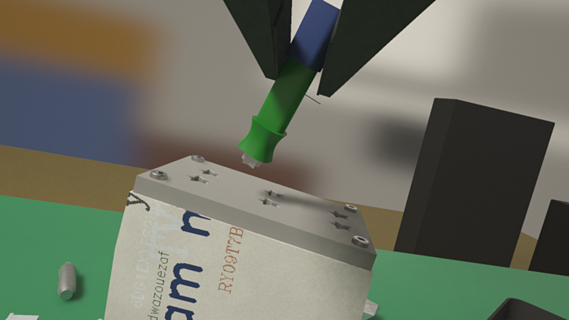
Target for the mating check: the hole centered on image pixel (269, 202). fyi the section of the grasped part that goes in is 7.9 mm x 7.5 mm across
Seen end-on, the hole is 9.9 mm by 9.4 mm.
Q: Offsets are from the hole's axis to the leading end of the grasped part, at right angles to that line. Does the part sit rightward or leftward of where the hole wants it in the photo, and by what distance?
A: Leftward, 11.9 mm
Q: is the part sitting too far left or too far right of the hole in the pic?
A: too far left
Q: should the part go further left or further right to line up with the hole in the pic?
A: further right
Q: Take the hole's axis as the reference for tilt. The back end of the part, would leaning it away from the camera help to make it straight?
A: Yes
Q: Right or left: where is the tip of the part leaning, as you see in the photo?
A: left
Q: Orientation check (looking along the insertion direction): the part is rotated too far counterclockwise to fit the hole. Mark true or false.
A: False
